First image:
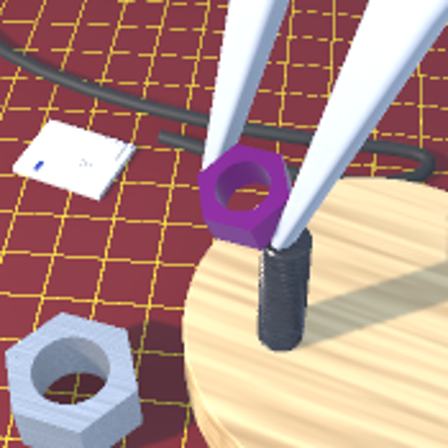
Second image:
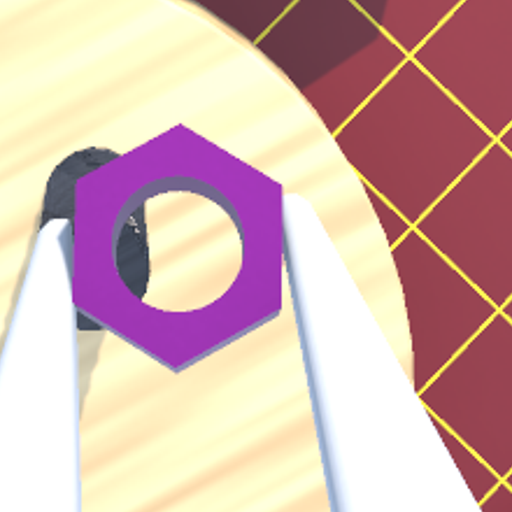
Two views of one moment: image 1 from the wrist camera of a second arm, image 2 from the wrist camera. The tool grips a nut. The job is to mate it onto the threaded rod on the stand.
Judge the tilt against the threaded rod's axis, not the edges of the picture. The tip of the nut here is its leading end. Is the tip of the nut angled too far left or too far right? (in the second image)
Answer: Too far right
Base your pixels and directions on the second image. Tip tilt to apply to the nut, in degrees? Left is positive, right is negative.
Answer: +2.4°
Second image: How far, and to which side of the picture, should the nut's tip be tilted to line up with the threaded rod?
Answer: 2.4° to the left
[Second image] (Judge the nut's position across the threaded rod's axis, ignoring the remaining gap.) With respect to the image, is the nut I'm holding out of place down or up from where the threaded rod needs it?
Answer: up
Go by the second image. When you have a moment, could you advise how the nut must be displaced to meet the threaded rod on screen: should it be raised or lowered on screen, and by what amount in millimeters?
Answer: Lowered, 3.0 mm
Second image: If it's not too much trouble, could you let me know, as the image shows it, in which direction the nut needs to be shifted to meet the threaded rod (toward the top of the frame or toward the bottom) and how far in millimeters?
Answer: Toward the bottom of the frame, 3.0 mm
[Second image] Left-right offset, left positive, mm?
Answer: -8.7 mm
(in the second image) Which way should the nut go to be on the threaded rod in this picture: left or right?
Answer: left
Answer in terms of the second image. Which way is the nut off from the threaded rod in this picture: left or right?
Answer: right
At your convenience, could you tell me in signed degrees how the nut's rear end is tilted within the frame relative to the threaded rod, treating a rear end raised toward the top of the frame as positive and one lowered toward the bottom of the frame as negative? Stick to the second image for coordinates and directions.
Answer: +19.5°
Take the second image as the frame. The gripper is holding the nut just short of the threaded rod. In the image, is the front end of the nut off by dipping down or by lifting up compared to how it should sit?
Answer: down
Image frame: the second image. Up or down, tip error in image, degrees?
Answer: Down 19.5°
